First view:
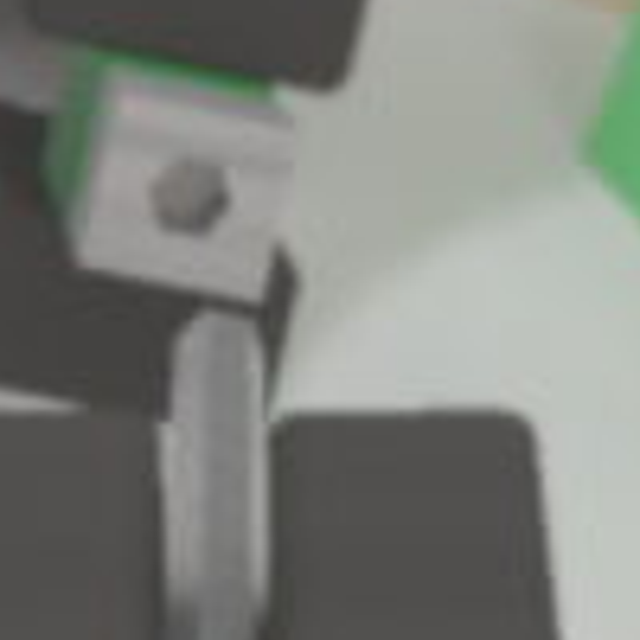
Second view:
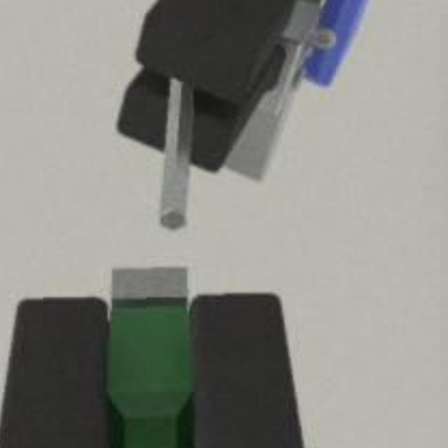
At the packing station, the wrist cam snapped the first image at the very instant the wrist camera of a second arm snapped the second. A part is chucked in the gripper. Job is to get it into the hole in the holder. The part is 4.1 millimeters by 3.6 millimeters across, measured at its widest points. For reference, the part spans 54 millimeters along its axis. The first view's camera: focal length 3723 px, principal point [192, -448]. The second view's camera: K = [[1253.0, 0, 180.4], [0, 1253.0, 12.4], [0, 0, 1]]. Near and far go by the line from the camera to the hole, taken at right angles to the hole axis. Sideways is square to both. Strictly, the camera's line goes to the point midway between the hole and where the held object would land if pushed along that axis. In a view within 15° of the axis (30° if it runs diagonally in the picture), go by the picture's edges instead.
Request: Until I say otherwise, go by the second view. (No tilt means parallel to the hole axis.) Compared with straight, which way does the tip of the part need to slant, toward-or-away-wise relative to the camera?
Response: Toward the camera

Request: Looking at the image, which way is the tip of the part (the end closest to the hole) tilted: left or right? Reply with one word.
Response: left

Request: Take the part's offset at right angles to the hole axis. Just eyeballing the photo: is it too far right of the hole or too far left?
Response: It's too far right.
